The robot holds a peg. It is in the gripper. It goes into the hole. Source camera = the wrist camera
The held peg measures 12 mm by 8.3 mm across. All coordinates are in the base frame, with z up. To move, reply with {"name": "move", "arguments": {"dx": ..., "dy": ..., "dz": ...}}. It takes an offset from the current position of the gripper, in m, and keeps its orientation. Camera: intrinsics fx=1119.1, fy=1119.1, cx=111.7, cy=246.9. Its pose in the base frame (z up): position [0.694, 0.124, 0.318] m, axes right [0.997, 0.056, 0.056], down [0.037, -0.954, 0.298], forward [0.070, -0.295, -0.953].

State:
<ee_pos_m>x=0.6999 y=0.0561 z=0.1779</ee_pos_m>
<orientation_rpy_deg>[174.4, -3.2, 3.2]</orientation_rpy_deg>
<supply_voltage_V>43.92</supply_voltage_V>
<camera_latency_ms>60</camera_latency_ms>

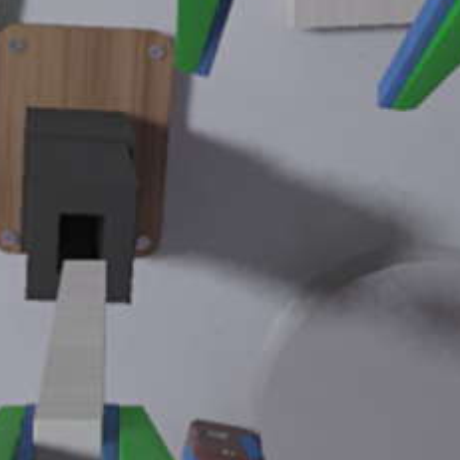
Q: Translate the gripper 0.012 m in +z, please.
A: {"name": "move", "arguments": {"dx": 0.0000, "dy": 0.0000, "dz": 0.0120}}
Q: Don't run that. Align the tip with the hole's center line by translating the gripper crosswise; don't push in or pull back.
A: {"name": "move", "arguments": {"dx": -0.0005, "dy": 0.0040, "dz": 0.0000}}
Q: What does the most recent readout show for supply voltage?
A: 43.92 V
